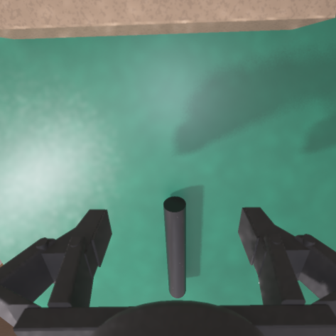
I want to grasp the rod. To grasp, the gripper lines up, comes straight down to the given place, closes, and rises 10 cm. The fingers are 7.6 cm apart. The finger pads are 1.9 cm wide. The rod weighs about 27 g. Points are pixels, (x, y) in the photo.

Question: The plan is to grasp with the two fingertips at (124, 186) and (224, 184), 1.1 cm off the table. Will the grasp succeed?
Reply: No.
